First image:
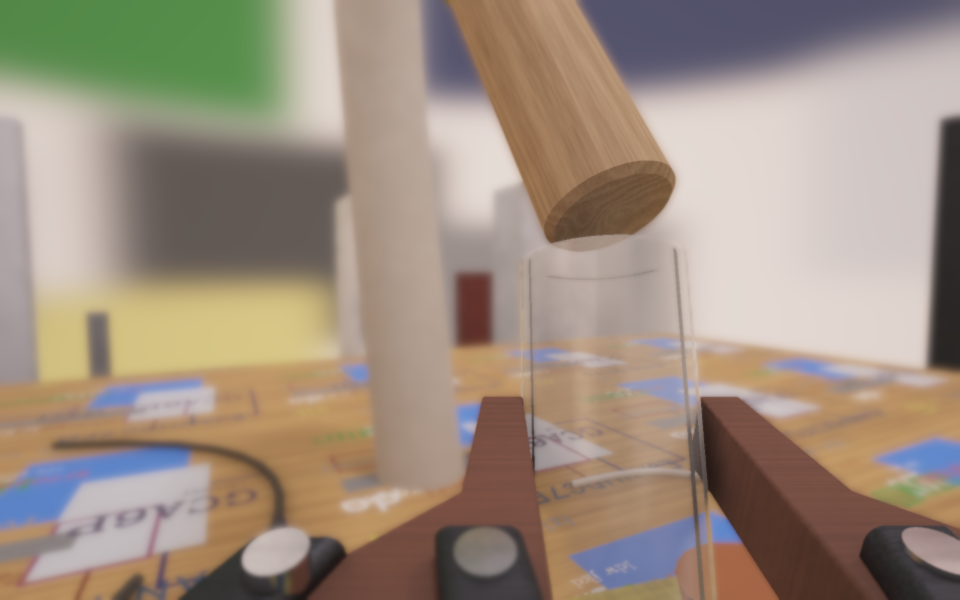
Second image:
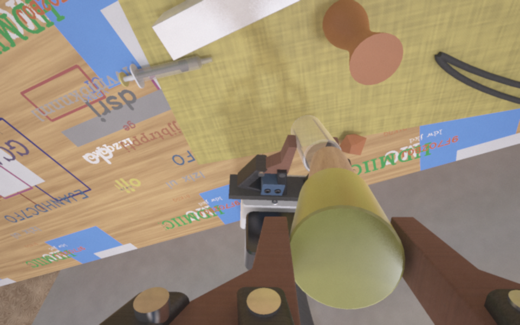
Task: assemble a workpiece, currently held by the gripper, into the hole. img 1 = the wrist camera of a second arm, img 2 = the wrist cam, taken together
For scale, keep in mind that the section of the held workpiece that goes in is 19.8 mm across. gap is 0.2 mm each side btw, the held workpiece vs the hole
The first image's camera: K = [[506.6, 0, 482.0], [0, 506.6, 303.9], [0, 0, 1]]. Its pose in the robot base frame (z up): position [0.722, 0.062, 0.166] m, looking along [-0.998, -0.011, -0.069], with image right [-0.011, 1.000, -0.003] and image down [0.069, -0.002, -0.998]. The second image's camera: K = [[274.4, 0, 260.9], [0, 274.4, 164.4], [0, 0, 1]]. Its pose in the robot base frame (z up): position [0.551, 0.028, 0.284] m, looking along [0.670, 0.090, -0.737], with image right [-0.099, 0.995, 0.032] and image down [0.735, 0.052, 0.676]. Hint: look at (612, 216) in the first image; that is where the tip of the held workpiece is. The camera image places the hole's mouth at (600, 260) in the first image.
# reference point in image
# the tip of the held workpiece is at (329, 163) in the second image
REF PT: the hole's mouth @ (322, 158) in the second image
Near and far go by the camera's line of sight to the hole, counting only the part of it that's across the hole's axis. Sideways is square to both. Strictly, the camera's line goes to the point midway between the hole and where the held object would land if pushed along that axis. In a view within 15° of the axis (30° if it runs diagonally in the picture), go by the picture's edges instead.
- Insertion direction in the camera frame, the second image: [-0.06, -0.46, 0.89]
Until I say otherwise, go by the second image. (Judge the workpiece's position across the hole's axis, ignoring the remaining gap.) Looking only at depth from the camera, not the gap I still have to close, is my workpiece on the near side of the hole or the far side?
It's on the far side.
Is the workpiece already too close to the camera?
No
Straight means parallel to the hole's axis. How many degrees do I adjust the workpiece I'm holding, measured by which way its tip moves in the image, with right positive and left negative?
-5°
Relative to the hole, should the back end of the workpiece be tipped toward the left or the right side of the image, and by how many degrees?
Toward the right side, 5 degrees
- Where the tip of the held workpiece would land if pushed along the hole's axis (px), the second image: (325, 158)
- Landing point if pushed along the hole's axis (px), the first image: (614, 260)
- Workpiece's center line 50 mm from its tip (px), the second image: (332, 190)
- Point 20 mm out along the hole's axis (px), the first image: (594, 130)
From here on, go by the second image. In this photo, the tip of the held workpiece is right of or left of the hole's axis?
Right
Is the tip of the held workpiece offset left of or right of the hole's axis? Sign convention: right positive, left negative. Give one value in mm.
1.4
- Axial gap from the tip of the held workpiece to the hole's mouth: 6.5 mm
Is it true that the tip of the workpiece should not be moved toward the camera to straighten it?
No
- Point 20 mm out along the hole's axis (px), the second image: (332, 175)
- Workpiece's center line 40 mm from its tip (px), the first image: (524, 35)
